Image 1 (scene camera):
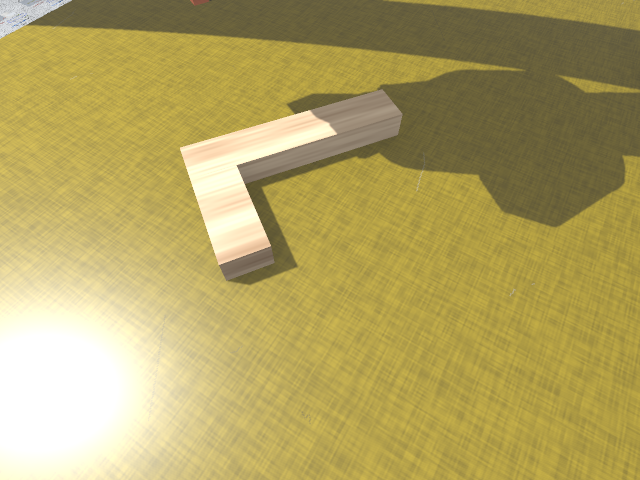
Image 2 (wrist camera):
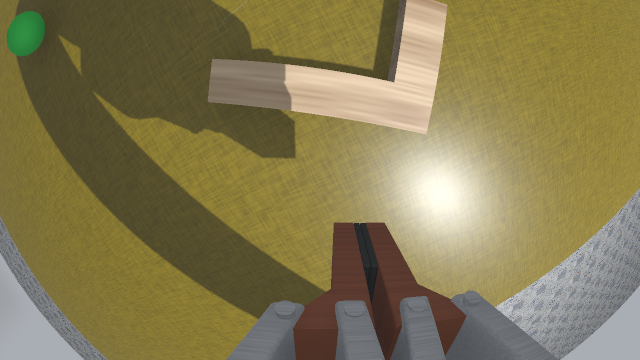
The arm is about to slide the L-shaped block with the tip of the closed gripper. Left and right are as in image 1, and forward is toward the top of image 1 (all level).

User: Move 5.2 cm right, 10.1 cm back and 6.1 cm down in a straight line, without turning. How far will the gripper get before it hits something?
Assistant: All the way
